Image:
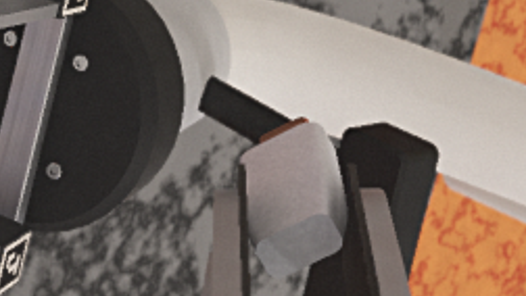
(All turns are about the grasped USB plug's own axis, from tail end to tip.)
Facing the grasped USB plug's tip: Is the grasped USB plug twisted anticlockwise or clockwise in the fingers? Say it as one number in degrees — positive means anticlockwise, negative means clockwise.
-28
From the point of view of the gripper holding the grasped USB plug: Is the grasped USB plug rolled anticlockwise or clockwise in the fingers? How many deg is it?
anticlockwise, 28°
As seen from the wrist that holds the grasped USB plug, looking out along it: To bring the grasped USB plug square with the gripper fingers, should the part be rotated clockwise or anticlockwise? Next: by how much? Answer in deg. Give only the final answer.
clockwise, 28°
